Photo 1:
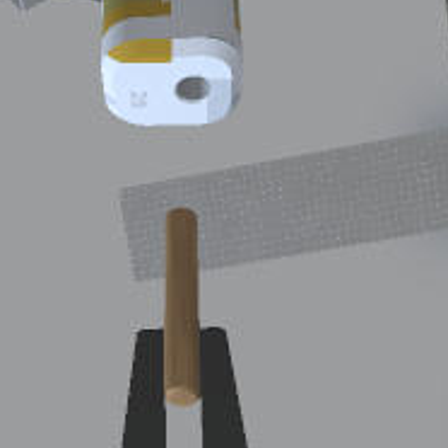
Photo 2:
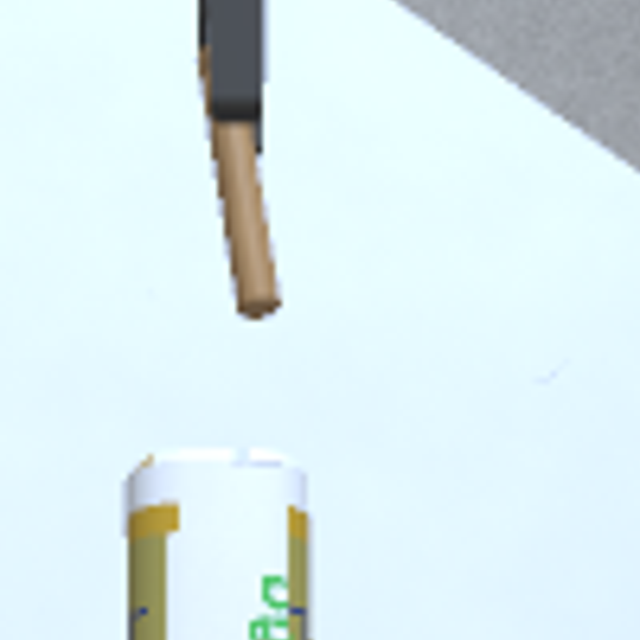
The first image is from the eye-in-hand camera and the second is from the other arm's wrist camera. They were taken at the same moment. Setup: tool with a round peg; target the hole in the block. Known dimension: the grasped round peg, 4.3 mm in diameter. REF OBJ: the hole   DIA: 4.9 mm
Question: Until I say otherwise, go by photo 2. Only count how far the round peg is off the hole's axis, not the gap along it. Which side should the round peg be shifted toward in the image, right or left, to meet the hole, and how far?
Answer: Left, 4.7 mm
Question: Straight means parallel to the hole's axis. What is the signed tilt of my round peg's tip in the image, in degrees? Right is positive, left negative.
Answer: 8°
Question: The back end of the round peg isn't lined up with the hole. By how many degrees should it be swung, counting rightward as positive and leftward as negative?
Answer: +8°
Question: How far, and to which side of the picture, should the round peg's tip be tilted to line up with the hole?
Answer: 8° to the left
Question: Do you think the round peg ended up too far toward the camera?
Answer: Yes
